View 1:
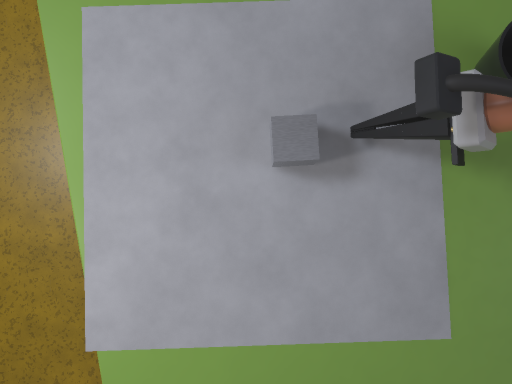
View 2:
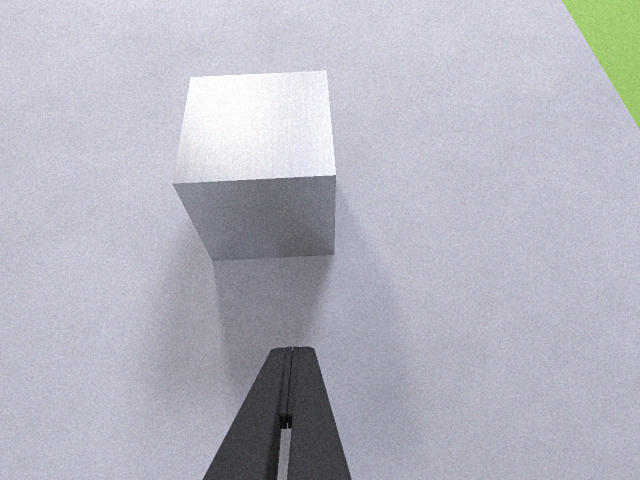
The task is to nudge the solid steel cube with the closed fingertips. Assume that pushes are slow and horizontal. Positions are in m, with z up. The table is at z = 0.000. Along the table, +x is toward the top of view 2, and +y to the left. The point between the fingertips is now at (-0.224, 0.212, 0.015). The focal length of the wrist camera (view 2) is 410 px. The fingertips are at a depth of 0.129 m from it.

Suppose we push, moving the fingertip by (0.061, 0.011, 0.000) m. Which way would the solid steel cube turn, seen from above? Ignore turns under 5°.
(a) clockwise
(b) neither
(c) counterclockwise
b

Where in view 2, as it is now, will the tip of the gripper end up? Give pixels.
(270, 197)

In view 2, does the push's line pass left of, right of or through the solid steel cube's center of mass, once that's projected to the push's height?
Through it

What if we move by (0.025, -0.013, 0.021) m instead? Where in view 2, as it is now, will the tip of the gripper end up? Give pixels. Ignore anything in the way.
(332, 251)

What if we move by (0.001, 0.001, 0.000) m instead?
(290, 348)
